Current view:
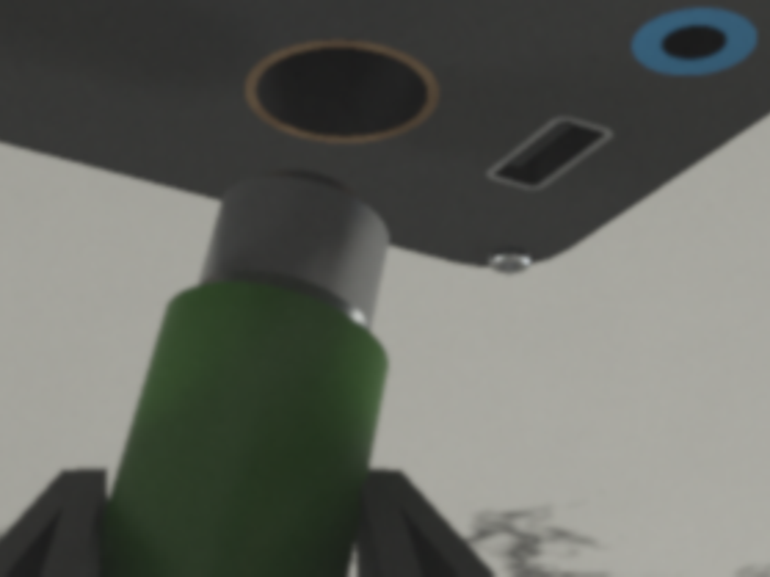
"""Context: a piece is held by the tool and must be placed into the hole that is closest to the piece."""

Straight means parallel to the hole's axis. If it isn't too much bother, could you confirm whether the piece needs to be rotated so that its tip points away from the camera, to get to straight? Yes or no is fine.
No

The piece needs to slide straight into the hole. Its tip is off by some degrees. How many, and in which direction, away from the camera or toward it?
4 degrees, away from the camera.

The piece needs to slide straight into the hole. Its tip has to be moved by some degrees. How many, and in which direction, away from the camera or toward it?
4 degrees, toward the camera.

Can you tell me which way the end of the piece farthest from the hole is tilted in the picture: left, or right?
Left

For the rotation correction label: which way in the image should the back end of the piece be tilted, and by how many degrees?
Right, 10°

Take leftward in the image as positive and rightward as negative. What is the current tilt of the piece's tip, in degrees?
-10°

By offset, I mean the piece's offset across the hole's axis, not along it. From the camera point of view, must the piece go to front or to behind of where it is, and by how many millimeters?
To front, 1.1 mm

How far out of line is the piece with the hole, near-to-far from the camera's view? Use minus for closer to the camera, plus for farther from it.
+1.1 mm

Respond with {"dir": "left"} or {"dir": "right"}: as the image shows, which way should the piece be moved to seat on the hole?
{"dir": "right"}

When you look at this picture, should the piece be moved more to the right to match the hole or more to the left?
right
